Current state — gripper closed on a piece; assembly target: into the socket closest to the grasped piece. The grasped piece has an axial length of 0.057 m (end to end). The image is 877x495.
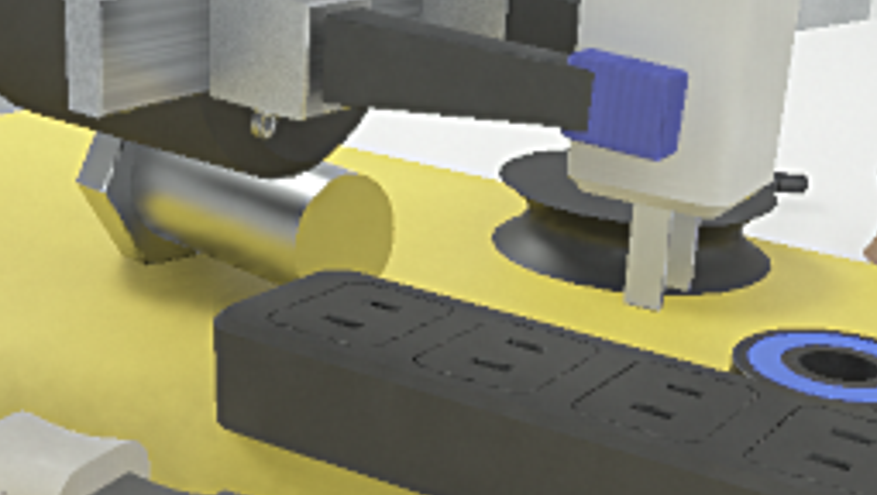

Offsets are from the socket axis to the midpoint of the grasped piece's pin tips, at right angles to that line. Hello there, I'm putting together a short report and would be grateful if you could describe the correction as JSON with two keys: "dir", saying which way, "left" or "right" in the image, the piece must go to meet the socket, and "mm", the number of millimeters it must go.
{"dir": "right", "mm": 4}
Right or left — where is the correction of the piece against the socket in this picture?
Right
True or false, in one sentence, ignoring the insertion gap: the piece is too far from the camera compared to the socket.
False, it is not too far from the camera.
